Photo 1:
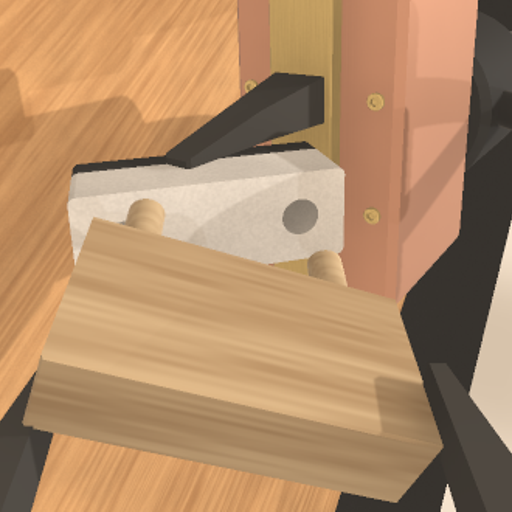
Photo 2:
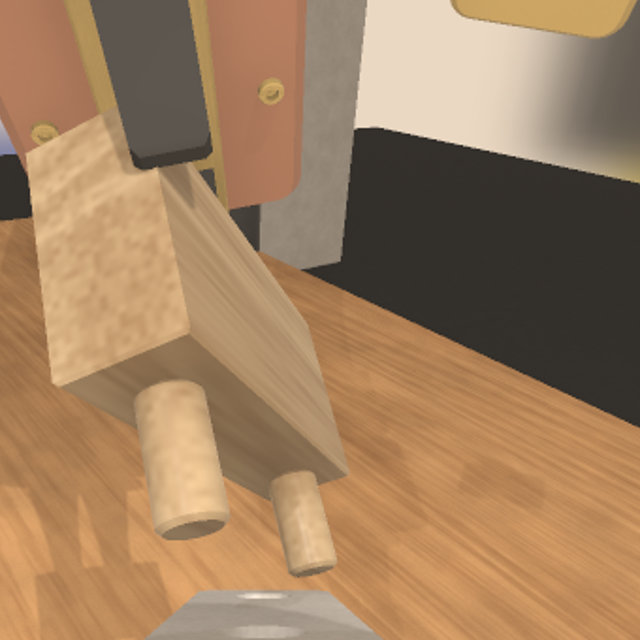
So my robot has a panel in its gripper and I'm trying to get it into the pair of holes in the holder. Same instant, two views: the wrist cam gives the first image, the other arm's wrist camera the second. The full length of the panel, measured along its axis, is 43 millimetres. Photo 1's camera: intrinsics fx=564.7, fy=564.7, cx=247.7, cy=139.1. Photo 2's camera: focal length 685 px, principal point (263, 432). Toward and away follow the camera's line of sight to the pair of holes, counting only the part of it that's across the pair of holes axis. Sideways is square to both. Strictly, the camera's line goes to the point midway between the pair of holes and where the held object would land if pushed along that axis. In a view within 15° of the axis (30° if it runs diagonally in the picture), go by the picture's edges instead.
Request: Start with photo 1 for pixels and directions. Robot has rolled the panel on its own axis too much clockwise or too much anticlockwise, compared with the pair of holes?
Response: clockwise
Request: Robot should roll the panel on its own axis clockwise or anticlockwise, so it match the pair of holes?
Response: anticlockwise
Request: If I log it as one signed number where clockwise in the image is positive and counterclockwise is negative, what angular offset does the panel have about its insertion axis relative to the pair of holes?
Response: 20°
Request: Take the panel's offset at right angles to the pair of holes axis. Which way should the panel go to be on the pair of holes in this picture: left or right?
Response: left
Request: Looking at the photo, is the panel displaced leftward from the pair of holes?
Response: No
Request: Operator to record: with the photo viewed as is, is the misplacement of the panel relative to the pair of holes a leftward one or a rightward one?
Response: Rightward
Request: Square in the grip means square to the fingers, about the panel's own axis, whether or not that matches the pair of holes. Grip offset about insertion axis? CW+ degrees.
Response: +20°
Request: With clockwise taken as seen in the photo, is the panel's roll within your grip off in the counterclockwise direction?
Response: No
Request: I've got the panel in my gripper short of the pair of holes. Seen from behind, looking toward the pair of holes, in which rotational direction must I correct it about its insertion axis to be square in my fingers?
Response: Counter-clockwise
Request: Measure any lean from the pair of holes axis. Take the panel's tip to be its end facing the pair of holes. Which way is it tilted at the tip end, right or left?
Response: right
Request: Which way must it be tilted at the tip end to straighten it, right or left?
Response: left
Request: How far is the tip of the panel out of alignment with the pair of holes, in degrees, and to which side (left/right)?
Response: 17 degrees, right
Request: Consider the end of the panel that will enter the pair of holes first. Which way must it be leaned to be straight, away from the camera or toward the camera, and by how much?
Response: Away from the camera, 7°
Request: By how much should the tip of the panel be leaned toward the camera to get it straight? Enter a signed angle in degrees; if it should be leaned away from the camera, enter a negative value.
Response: -7°
